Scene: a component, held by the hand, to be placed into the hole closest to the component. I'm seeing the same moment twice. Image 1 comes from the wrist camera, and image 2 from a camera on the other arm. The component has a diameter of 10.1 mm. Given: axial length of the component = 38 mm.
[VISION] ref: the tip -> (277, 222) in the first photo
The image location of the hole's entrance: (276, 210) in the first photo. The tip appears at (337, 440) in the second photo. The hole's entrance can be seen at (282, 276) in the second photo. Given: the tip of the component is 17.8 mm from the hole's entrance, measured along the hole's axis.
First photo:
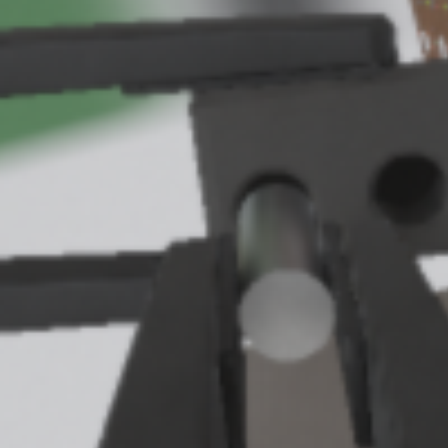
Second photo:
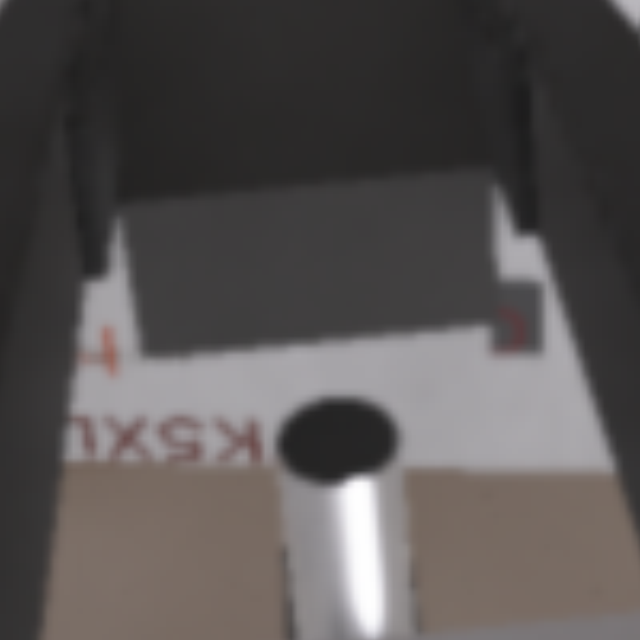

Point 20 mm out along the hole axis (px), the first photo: (280, 249)
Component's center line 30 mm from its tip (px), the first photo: (284, 292)
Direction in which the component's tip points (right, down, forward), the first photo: [-0.02, -0.32, 0.95]
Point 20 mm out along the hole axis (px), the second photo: (302, 464)
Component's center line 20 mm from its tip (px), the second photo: (353, 608)
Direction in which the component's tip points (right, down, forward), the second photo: [-0.08, -0.84, -0.54]
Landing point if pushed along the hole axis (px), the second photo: (321, 272)
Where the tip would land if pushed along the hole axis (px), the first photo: (274, 189)
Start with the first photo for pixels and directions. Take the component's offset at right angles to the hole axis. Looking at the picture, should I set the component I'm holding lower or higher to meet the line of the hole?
lower
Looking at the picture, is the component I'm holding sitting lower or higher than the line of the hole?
higher
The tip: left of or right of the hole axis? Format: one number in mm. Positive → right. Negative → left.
-0.3
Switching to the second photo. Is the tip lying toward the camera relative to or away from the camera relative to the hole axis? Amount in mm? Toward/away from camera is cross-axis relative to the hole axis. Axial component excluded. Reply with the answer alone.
Away, 0.1 mm
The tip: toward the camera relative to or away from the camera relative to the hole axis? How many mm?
Away, 0.1 mm
